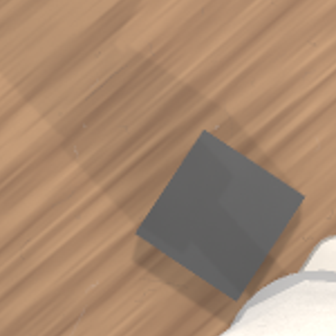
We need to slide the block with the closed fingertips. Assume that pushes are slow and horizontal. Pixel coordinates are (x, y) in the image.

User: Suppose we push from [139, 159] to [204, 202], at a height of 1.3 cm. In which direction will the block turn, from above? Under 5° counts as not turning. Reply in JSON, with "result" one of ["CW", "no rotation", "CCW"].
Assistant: {"result": "no rotation"}
